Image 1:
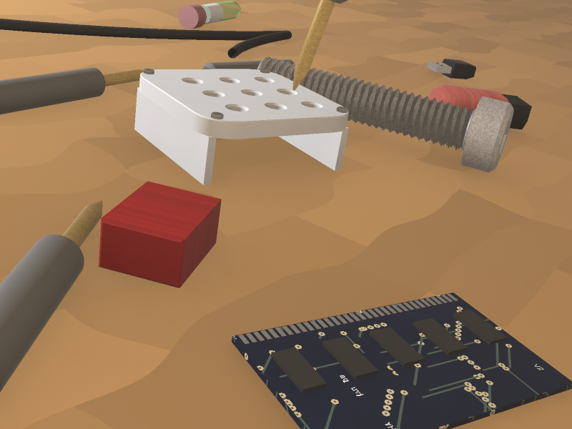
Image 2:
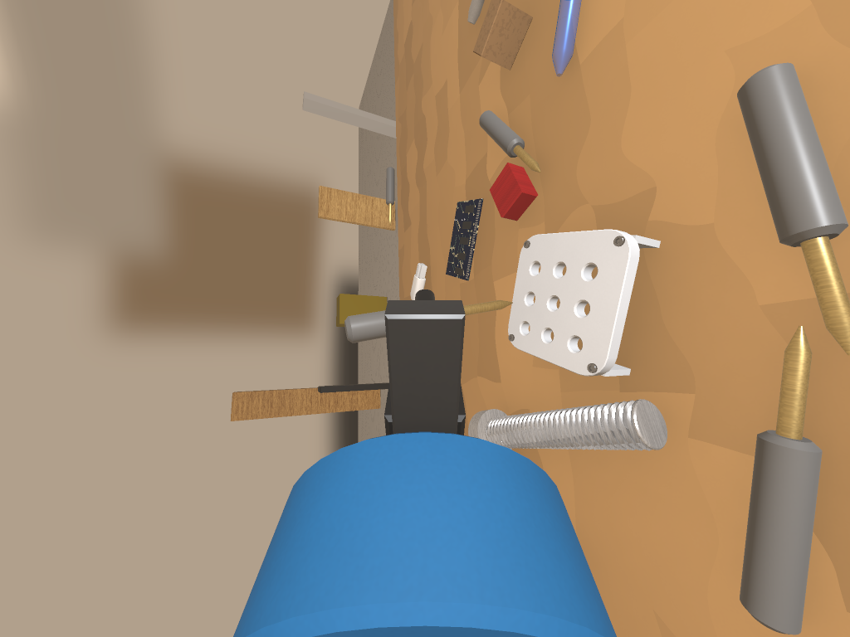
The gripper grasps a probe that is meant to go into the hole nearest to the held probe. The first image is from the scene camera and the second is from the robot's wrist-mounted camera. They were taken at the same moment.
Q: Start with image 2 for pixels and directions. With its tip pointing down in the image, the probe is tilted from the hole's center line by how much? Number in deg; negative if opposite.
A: -12

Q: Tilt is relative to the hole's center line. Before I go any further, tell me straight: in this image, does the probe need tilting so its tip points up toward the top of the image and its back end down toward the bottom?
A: No

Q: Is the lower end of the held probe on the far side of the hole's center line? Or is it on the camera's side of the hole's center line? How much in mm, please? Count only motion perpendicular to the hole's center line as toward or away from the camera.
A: 5.2 mm to the far side

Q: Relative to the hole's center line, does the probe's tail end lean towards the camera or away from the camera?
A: Away

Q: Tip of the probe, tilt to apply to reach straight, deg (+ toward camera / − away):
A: -4°
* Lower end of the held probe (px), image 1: [293, 90]
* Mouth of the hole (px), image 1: [275, 106]
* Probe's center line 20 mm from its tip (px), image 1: [313, 38]
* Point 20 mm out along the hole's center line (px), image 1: [283, 53]
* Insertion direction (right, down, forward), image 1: [-0.15, 0.90, 0.41]
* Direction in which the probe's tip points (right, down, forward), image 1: [-0.35, 0.88, 0.32]
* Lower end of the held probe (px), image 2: [512, 302]
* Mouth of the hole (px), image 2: [529, 298]
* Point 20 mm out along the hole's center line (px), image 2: [501, 296]
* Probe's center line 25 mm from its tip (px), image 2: [474, 309]
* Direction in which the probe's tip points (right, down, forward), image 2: [0.93, -0.16, 0.32]
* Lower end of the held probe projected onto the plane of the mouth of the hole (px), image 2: [522, 303]
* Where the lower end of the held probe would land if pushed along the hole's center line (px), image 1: [290, 110]

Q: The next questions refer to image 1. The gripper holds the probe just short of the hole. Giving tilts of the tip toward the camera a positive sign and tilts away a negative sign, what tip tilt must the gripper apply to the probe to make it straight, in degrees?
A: -5°
